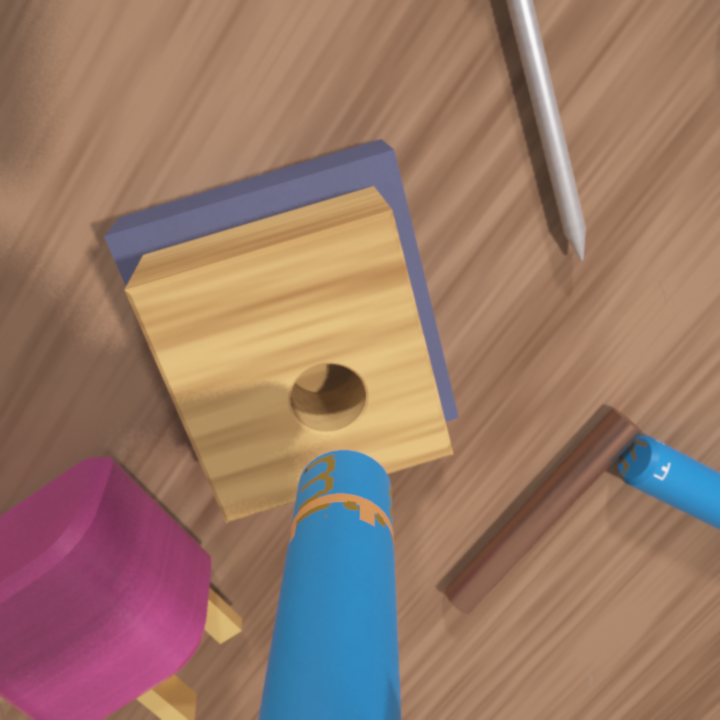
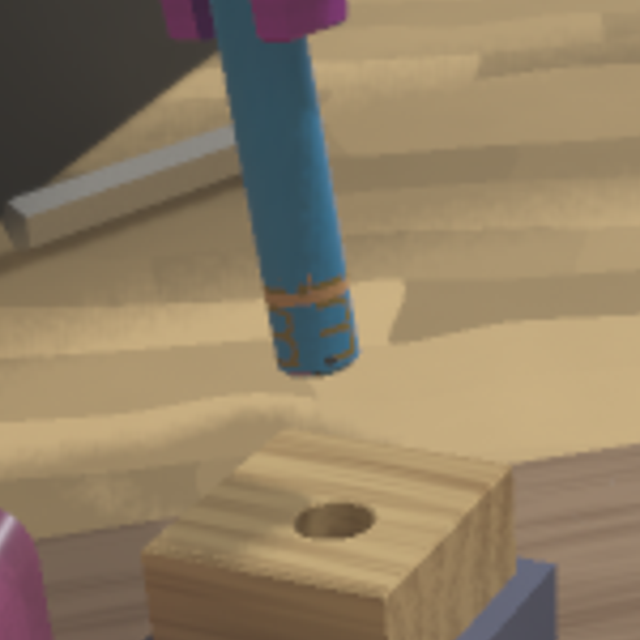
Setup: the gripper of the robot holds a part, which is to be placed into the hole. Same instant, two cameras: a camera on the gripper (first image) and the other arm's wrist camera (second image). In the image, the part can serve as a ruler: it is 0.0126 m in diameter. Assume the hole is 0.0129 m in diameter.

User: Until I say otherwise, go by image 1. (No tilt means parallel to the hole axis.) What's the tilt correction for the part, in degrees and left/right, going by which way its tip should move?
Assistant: 8° left
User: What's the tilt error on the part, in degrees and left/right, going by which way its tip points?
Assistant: 8° right
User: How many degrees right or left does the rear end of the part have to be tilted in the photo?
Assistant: 8° right.
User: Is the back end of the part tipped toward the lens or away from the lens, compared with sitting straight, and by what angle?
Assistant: Toward the lens, 2°
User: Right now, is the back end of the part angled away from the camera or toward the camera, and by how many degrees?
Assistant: Toward the camera, 2 degrees
